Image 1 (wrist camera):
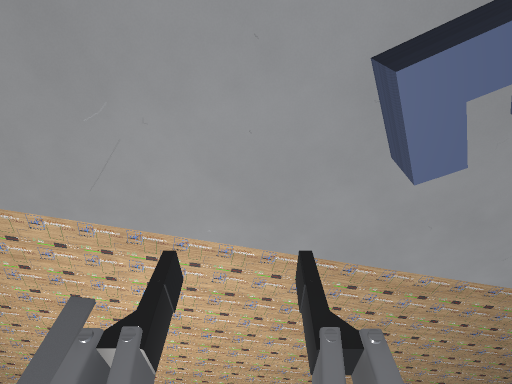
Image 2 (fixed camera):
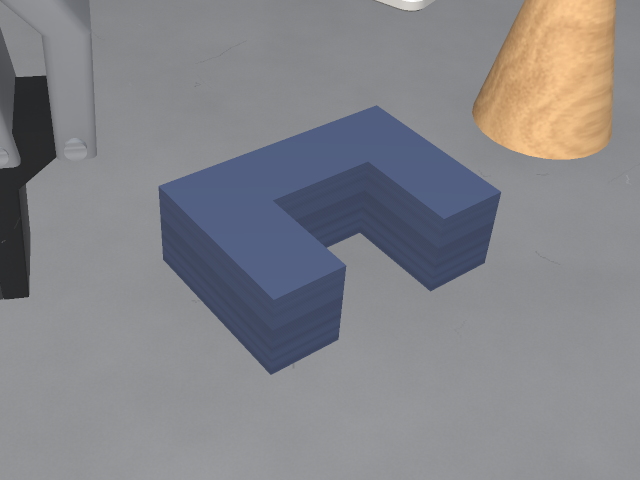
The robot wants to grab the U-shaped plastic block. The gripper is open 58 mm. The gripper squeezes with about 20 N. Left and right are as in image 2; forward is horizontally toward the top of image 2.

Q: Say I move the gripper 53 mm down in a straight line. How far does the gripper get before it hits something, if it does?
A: All the way
